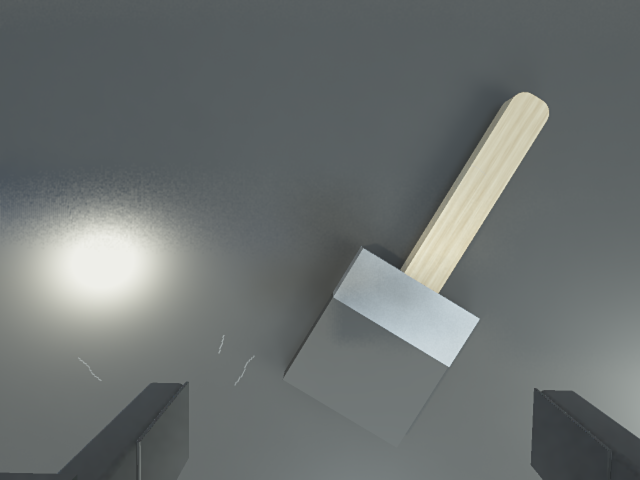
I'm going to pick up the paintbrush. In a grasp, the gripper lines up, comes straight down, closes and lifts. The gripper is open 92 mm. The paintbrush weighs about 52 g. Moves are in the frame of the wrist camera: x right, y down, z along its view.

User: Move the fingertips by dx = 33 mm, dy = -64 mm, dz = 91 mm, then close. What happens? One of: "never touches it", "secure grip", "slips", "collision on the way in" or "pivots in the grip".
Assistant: secure grip

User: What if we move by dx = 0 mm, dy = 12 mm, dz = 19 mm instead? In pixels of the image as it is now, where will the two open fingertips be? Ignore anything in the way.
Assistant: (206, 435) and (503, 441)

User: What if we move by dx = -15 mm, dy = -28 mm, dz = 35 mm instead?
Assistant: (173, 299) and (440, 303)

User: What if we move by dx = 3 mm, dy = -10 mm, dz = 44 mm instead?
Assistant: (230, 346) and (485, 350)
